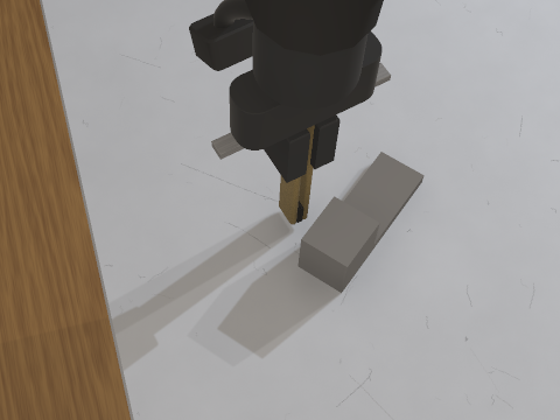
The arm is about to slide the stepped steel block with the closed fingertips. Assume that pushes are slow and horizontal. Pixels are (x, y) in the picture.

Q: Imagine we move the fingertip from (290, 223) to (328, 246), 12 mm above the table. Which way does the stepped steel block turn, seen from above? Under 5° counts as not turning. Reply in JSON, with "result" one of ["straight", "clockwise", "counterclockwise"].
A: {"result": "counterclockwise"}
